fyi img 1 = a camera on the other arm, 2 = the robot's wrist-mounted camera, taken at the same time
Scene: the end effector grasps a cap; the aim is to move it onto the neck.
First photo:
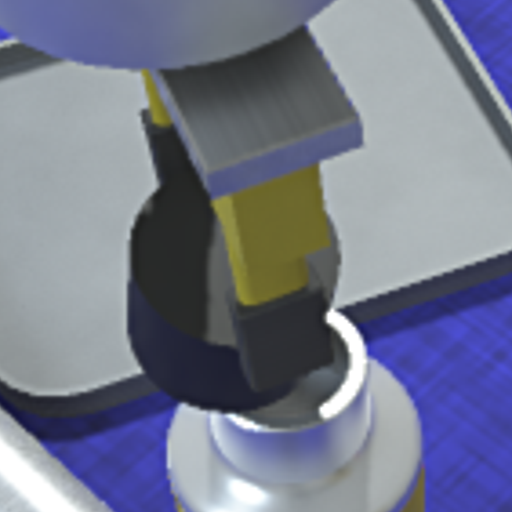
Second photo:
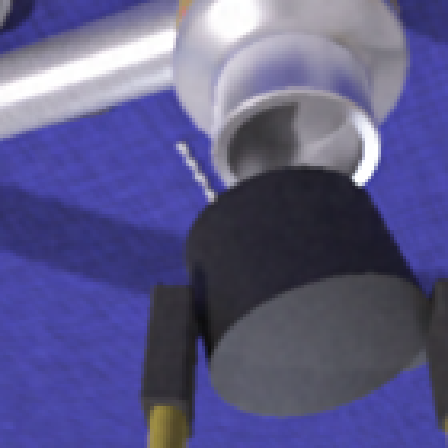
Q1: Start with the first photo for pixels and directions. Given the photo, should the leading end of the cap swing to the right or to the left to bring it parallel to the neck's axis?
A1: right
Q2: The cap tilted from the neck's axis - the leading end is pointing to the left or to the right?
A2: left
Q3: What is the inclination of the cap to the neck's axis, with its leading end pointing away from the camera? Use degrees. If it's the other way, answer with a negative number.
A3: +11
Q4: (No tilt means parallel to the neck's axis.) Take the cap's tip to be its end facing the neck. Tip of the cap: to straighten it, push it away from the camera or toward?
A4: Toward
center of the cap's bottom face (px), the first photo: (225, 325)
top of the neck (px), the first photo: (284, 362)
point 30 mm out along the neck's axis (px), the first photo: (272, 262)
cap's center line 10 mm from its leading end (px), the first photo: (229, 299)
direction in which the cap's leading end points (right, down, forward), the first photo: [-0.13, 0.41, 0.90]
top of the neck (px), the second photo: (296, 156)
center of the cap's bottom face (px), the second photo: (282, 242)
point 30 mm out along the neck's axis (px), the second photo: (304, 281)
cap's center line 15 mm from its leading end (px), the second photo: (304, 300)
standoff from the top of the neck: 13.4 mm
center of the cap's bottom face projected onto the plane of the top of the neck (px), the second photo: (280, 191)
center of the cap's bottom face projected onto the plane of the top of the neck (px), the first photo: (232, 368)
